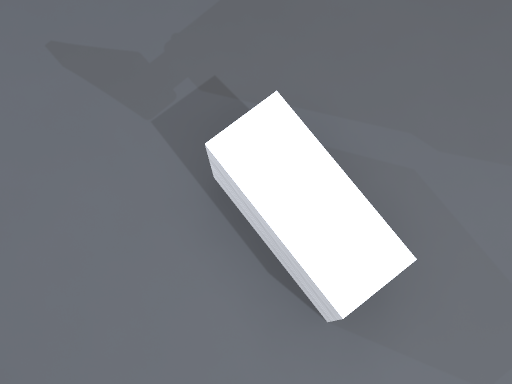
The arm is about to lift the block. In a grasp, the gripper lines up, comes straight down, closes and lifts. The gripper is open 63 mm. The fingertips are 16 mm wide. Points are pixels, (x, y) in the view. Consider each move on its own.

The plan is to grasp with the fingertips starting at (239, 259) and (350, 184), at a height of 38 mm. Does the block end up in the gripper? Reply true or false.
true

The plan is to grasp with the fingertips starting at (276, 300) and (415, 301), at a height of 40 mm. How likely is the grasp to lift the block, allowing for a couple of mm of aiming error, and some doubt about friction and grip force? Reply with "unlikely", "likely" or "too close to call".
unlikely

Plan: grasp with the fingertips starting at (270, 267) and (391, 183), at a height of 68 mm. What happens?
The fingers miss it, and close on air.

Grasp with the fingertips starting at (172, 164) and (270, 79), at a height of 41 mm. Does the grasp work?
No.

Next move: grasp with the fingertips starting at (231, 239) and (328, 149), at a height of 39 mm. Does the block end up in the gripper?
Yes

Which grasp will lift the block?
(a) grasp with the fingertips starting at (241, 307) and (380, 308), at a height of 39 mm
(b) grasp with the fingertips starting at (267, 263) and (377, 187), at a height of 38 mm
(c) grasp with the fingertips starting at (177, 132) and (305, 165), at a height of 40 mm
(b)

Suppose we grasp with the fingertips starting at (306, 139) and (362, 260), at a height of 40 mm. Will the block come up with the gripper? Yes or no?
No

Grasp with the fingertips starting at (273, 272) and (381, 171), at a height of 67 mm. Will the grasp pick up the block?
No
